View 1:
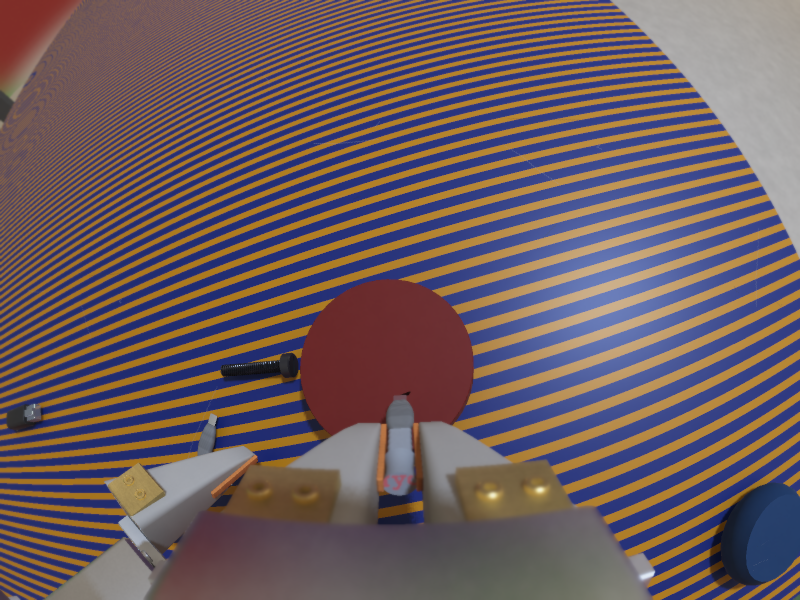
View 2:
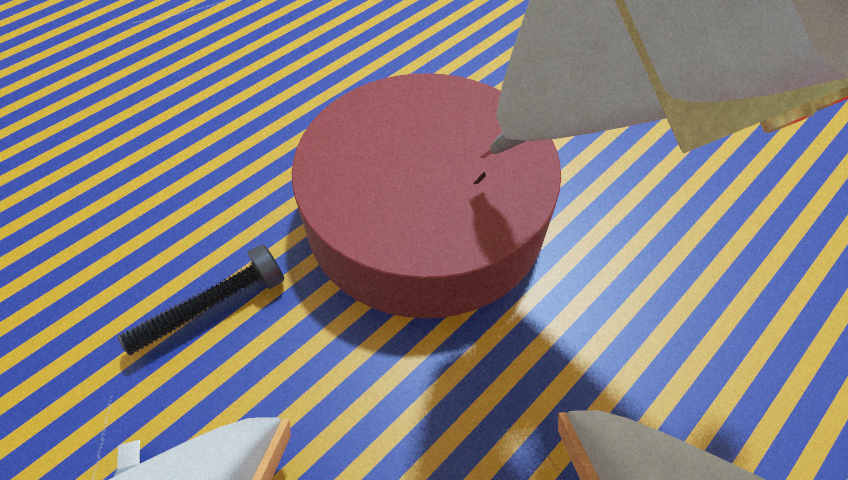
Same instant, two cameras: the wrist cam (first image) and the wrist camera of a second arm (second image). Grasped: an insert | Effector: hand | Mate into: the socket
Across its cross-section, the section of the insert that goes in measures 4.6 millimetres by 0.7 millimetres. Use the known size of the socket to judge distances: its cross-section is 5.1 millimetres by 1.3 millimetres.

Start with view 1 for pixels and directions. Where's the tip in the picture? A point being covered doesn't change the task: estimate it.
(399, 396)
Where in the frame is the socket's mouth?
(404, 394)
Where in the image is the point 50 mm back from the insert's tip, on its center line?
(399, 482)
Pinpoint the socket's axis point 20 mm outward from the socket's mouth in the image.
(394, 390)
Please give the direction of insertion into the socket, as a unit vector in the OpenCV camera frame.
[0.18, 0.31, 0.93]
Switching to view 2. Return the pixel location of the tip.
(487, 155)
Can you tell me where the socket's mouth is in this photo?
(480, 178)
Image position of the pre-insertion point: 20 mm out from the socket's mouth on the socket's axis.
(488, 121)
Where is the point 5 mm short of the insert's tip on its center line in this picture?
(497, 148)
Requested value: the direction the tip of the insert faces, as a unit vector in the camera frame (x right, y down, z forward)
[-0.39, 0.19, 0.90]
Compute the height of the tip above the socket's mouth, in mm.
9.8 mm
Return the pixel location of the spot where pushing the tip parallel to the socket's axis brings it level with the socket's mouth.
(483, 181)
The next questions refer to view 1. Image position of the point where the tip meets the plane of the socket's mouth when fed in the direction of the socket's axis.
(404, 398)
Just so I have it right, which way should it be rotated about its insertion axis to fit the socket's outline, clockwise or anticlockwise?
Anticlockwise
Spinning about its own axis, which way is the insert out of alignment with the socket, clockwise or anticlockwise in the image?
It's out clockwise.
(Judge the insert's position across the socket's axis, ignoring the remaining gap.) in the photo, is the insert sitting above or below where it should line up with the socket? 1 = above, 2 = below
2
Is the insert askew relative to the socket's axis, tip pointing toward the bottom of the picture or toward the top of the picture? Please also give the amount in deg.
up, 29°
